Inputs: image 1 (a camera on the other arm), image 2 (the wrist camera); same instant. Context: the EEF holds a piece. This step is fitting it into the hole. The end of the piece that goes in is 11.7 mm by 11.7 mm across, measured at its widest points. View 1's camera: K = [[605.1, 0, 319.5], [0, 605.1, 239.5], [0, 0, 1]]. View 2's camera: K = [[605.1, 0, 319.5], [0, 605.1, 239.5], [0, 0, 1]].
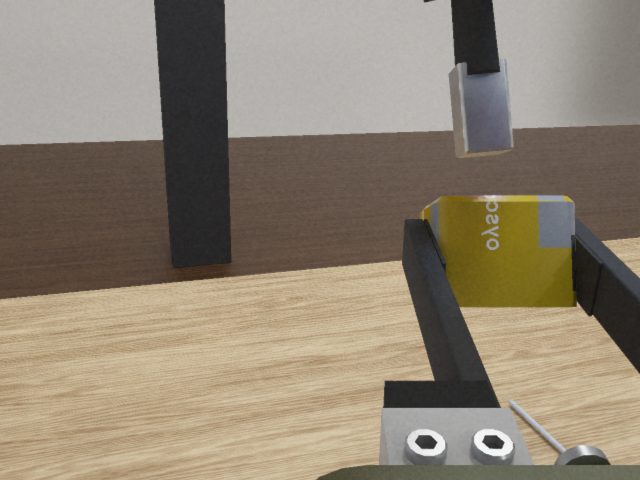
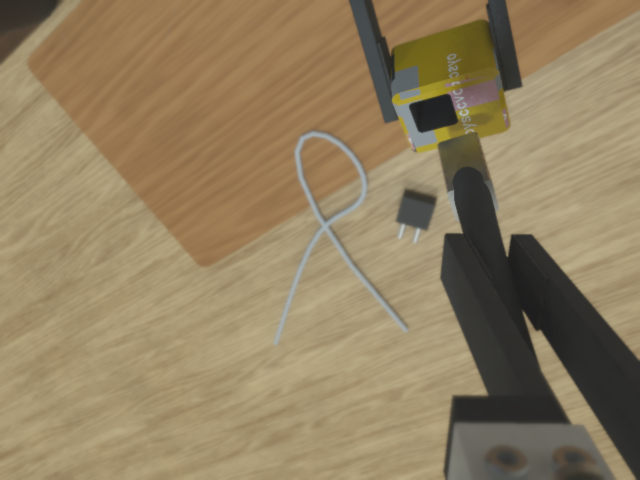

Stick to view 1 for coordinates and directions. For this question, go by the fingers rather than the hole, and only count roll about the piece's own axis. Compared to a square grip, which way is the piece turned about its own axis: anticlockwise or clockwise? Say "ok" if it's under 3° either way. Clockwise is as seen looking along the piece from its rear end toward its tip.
anticlockwise

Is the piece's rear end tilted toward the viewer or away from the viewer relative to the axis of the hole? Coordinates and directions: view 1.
toward

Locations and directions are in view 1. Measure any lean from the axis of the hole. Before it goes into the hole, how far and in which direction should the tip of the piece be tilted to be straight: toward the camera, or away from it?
7° toward the camera

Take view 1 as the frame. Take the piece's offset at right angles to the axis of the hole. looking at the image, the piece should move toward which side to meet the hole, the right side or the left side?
the right side

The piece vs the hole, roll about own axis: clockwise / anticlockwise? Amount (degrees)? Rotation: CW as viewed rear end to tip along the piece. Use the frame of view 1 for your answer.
1° clockwise

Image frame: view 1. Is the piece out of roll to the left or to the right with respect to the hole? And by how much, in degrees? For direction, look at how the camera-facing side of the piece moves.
1° left

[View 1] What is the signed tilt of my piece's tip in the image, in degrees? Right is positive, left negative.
4°

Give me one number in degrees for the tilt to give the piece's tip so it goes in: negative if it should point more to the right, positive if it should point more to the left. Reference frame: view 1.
+4°

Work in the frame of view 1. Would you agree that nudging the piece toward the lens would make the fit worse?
No

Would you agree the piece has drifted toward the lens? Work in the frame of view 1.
No
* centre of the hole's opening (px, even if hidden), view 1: [515, 200]
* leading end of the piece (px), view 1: [483, 154]
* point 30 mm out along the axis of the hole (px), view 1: [513, 75]
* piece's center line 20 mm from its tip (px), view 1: [476, 72]
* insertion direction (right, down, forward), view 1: [0.00, 1.00, -0.06]
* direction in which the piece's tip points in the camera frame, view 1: [0.09, 0.99, 0.04]
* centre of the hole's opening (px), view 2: [433, 113]
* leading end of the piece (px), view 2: [460, 151]
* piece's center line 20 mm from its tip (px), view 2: [472, 198]
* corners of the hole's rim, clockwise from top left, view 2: [407, 104], [449, 92], [459, 123], [418, 133]
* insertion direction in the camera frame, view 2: [0.06, -0.80, 0.60]
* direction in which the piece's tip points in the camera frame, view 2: [0.01, -0.72, 0.70]
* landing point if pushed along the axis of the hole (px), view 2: [457, 122]
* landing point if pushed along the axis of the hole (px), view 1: [484, 203]
